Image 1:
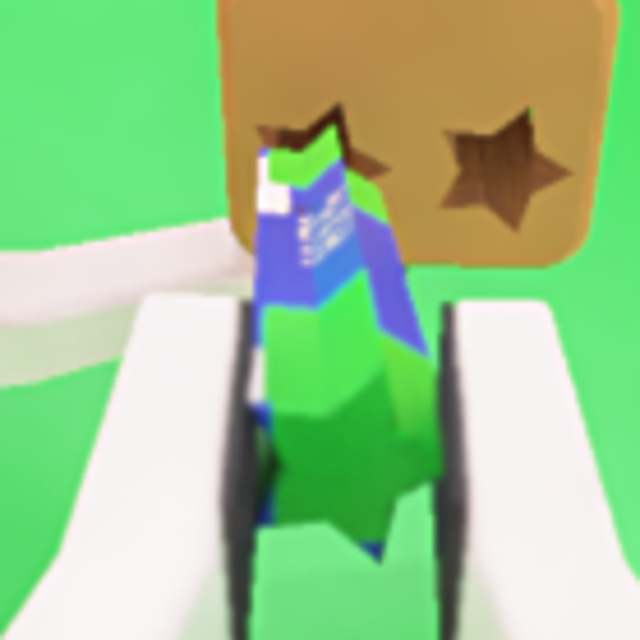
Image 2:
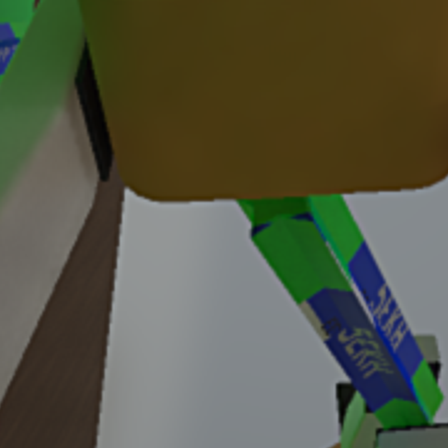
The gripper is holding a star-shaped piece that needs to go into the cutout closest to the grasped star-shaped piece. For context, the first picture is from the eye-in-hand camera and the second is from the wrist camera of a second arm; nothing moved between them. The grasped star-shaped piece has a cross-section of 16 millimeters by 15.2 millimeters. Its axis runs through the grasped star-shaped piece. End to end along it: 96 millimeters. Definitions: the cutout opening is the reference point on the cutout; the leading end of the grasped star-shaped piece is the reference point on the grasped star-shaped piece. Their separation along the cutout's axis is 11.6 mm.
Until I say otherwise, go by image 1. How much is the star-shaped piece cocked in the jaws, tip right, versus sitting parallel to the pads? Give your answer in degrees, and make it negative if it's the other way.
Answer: -3
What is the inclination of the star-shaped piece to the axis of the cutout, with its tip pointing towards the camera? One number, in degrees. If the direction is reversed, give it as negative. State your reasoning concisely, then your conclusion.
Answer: Tip at (314, 187)
50 mm back along its center line: (326, 290)
If it were straight, that would be at (303, 433)
The difference has a component of 127.6 px closer to the camera
At about 7.82 px/mm, that's 127.6 / 7.82 = 16.3 mm
Its rear end leans asin(16.3 / 50) = 19° that way, so its tip points farther from the camera
Answer: -19
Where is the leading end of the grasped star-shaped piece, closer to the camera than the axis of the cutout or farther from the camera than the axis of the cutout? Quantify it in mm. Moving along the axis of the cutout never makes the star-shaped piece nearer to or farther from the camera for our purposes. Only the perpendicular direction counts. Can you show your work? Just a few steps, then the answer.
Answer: Image 1: tip at (314, 187), cutout at (317, 167)
Image 2: tip at (278, 191), cutout at (250, 138)
Let g be the gap along the axis, d the offset away from image 1's camera, and s the offset to the right in image 1
s ≈ -0.3 mm
In image 1 it looks 2.5 mm out along the axis: 0.5 g + 0.87 d = 2.5
In image 2 it looks 8.3 mm out along the axis: 0.7 g + 0.02 d - 0.72 s = 8.3
Solving: g = 11.7 mm, d = -3.8 mm
Answer: 3.8 mm closer
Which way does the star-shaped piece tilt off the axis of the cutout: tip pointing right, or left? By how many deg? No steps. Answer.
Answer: 2 degrees left
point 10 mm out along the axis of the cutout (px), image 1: (315, 205)
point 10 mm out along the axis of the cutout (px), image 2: (252, 184)
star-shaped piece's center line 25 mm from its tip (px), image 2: (326, 271)
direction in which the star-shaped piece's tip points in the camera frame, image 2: [-0.30, -0.64, -0.70]
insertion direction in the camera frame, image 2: [0.02, -0.73, -0.68]
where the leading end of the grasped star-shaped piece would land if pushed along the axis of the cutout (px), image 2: (276, 137)
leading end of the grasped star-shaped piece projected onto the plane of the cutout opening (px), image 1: (316, 142)
